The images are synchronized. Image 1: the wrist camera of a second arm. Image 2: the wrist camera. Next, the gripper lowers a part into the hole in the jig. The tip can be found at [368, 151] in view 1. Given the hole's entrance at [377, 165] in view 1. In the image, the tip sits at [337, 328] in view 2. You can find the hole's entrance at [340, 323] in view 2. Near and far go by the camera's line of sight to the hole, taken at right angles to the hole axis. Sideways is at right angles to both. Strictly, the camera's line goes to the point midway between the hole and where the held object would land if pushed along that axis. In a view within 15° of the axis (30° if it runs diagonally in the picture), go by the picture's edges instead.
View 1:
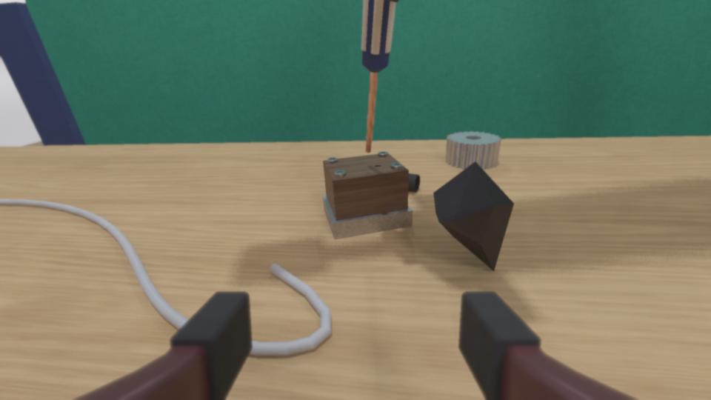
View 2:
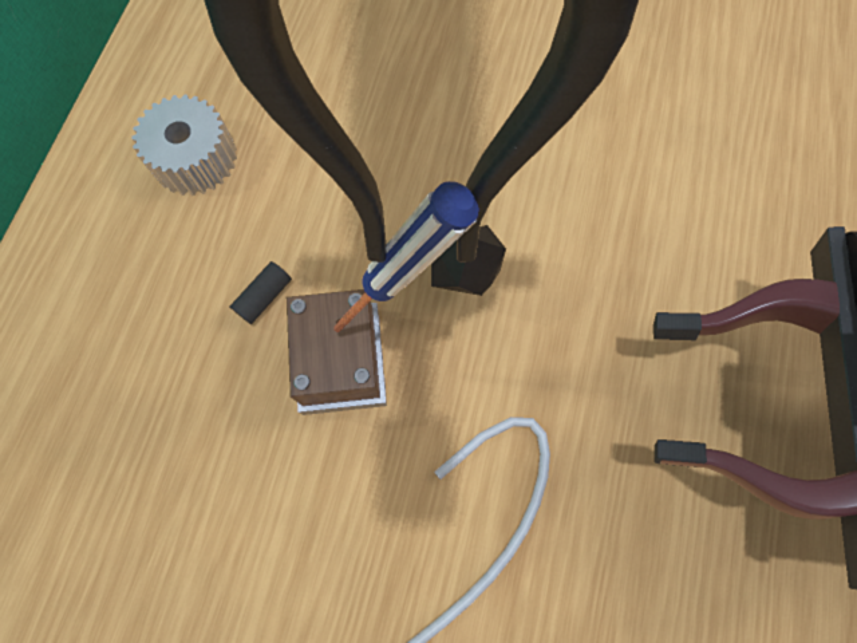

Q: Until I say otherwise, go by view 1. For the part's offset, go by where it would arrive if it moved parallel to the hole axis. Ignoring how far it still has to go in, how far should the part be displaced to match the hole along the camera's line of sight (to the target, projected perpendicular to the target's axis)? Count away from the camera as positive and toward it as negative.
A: +1.1 mm

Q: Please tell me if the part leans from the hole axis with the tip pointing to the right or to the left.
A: Left

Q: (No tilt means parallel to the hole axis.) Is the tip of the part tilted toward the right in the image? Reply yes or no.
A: no

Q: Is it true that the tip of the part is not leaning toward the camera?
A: Yes

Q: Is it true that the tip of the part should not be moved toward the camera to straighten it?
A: No

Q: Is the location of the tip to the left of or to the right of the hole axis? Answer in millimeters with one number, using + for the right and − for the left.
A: -5.2

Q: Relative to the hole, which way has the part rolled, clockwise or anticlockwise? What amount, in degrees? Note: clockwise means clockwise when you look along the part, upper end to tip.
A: Hard to tell from this view: probably between 11° clockwise and 31° anticlockwise. I'd look again from closer, or from another side.
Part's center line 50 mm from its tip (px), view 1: [374, 68]
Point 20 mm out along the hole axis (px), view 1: [376, 132]
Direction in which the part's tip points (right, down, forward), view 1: [-0.03, 0.66, 0.75]
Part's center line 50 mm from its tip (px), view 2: [377, 286]
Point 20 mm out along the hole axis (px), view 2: [333, 308]
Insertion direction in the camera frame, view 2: [0.00, 0.29, 0.96]
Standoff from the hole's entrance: 9.3 mm
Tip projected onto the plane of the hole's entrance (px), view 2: [340, 335]
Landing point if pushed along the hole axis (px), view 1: [368, 166]

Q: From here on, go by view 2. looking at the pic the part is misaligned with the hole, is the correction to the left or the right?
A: to the right

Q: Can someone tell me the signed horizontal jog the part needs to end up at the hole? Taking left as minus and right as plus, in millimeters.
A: +2.2 mm
